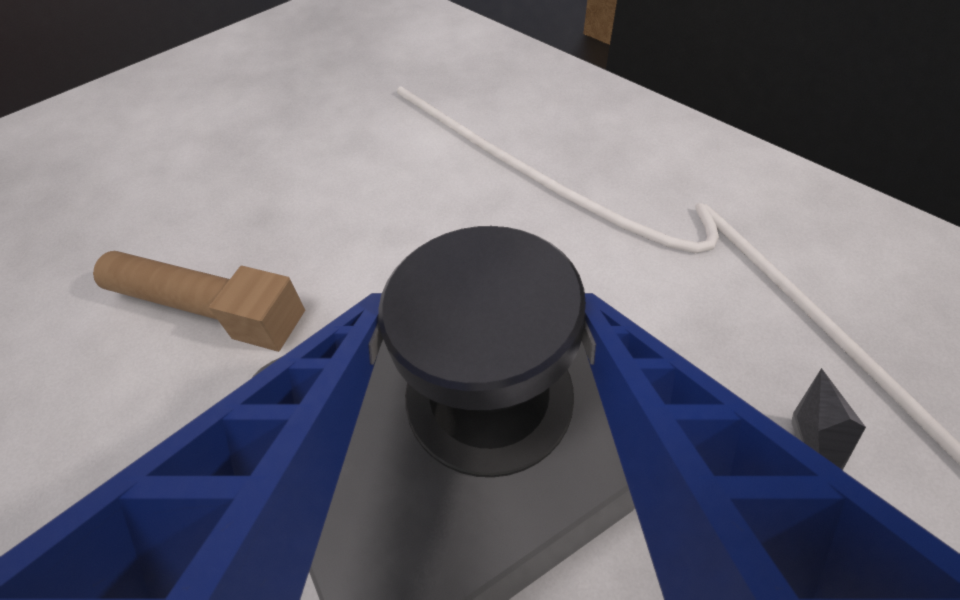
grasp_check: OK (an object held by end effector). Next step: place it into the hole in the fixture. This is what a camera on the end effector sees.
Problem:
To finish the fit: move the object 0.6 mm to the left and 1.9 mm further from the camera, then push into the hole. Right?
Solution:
Not yet. That move goes the wrong way. Tilt the object's top 4 degrees to the right, pivoting on its bottom. Shift the object 0.6 mm to the left and 1.9 mm nearer to the camera. Then slide it straight in.
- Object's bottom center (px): (490, 362)
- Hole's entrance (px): (489, 390)
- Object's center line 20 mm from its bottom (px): (482, 309)
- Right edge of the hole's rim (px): (549, 388)
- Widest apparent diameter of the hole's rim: 120 px
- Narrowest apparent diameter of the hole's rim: 108 px
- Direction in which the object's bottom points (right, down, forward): [0.09, 0.62, 0.78]
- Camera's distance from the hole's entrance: 12.9 cm
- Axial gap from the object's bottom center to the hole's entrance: 9.8 mm
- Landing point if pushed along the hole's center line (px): (491, 383)
